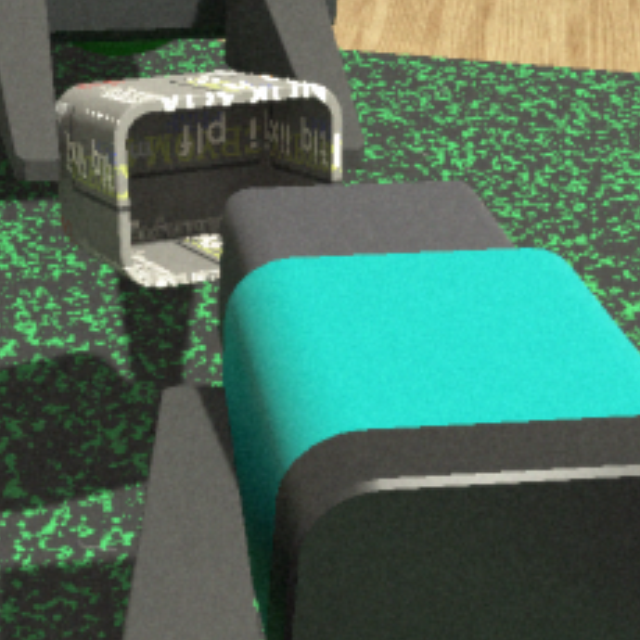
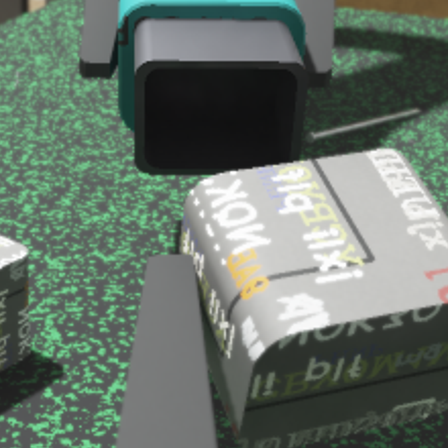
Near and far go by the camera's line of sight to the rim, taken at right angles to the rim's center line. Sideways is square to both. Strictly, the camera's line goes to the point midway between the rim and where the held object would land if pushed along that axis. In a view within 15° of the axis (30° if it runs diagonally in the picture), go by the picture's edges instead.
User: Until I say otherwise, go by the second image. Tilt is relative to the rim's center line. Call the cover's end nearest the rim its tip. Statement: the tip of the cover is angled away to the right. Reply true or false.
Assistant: false
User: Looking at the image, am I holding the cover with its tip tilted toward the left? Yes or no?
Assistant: Yes
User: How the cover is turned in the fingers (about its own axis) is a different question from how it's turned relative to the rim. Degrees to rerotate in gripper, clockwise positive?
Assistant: -2°
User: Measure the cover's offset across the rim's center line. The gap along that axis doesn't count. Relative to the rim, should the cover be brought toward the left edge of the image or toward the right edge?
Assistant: It should be brought toward the left edge.
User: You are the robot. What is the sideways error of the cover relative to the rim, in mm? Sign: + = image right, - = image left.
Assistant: +8 mm
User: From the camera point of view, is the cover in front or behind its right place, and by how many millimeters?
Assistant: Behind, 6 mm
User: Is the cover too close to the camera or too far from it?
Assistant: Too far
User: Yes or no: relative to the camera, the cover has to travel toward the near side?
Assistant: Yes
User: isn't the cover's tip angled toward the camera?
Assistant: yes
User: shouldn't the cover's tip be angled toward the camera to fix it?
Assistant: no
